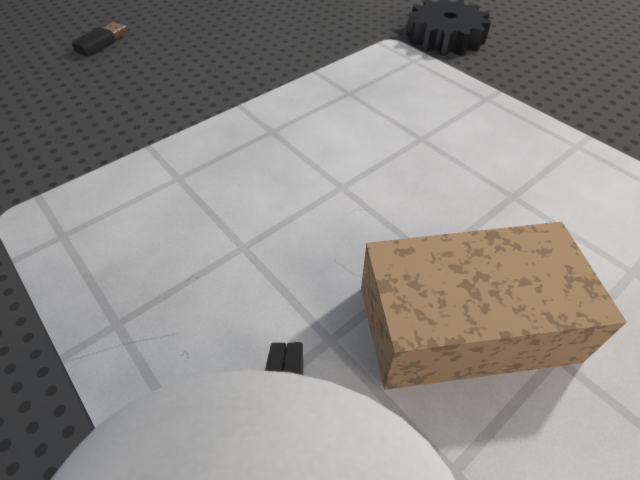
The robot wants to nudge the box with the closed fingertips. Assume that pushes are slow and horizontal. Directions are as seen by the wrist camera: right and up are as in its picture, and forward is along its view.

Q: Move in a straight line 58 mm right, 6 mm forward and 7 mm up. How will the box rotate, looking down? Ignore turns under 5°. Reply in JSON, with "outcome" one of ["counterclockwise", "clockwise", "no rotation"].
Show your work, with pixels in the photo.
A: The push goes from (287, 357) to (466, 330).
In the photo, it goes mostly right.
The center of mass is at (475, 303).
The push's line passes below the center of mass.
Pushing right, below the center of mass, turns it counterclockwise.
Answer: {"outcome": "counterclockwise"}
